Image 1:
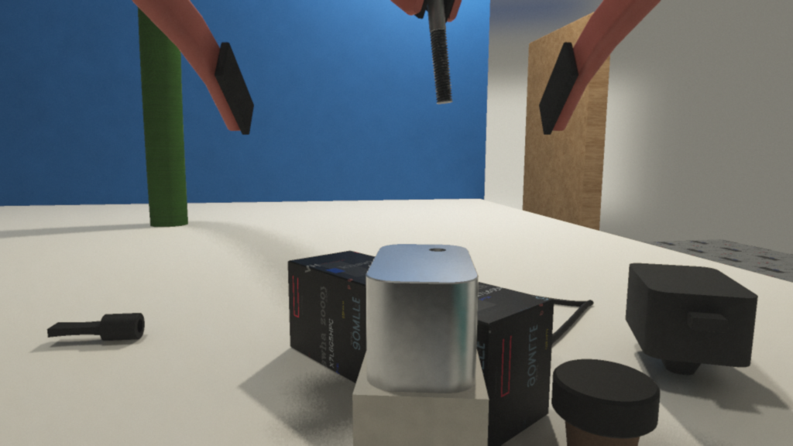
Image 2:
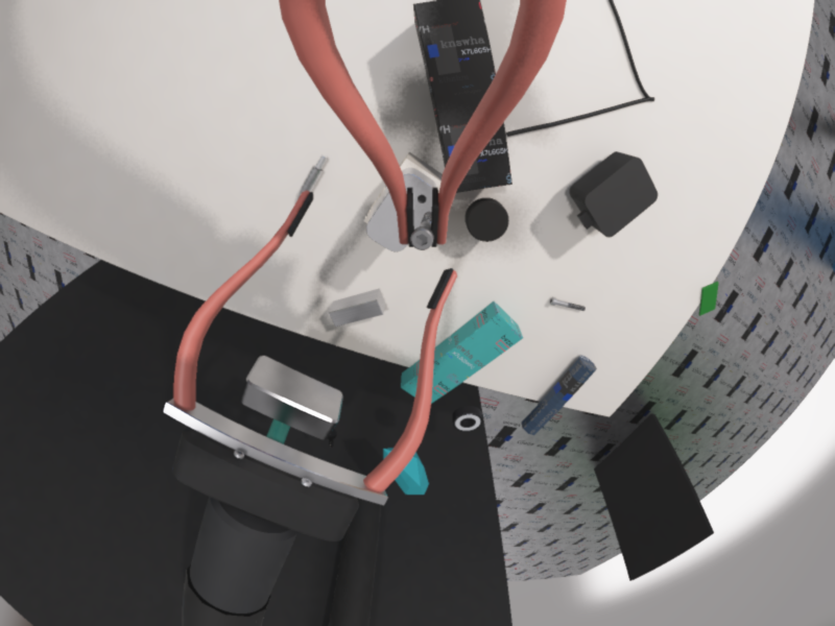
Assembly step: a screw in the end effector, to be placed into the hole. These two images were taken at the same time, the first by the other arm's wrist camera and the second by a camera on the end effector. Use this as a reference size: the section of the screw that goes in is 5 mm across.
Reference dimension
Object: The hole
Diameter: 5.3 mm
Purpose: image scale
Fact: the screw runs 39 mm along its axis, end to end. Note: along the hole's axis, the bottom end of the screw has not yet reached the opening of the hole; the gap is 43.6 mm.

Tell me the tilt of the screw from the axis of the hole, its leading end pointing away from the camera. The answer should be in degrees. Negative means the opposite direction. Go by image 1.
-1

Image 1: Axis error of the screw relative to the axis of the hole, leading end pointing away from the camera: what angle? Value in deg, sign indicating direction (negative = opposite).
-1

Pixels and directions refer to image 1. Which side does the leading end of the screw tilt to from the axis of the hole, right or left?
right

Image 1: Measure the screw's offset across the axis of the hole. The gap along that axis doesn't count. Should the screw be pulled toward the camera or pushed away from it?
pulled

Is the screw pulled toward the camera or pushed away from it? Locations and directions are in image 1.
pushed
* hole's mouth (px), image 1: [437, 249]
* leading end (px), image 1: [444, 102]
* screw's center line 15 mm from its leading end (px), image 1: [439, 50]
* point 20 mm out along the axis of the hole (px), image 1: [438, 183]
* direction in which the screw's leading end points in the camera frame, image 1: [0.11, 0.99, 0.12]
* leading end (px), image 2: [429, 216]
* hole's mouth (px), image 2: [421, 199]
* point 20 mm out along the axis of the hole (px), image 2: [421, 207]
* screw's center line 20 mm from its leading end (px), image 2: [425, 227]
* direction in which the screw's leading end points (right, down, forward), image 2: [0.08, -0.46, 0.89]
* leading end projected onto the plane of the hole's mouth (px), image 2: [427, 195]
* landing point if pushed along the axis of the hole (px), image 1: [442, 247]

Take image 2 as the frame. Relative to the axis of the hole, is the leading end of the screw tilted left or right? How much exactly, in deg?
5 degrees right

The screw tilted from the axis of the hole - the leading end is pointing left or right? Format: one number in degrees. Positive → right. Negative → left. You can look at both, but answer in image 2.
+5

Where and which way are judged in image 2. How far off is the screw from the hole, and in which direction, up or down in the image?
2 mm up

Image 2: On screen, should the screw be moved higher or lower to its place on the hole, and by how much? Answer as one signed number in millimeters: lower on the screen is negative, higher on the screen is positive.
-2 mm
